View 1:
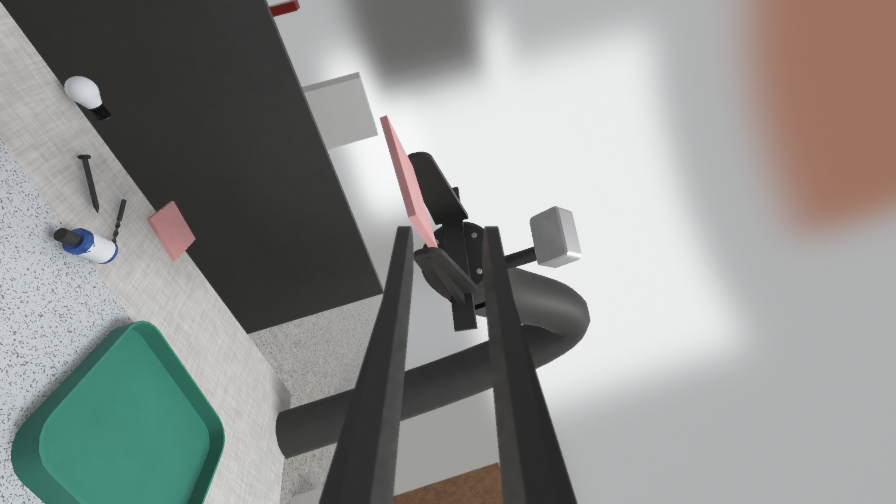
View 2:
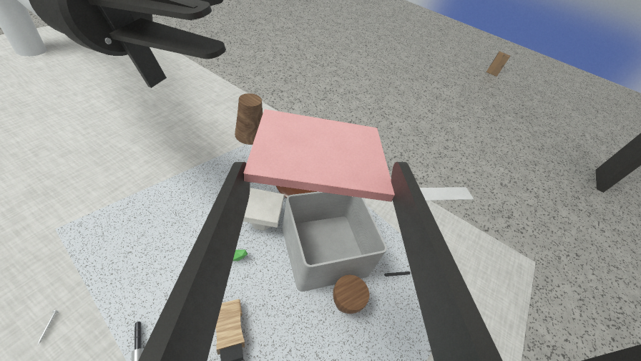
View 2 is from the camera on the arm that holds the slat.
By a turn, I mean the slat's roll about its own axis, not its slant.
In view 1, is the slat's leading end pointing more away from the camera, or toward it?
Toward
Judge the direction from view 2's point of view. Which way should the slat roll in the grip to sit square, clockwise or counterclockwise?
Counterclockwise
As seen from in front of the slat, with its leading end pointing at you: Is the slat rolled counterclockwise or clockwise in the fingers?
Counterclockwise
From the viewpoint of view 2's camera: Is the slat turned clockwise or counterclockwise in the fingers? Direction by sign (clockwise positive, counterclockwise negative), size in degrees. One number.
10
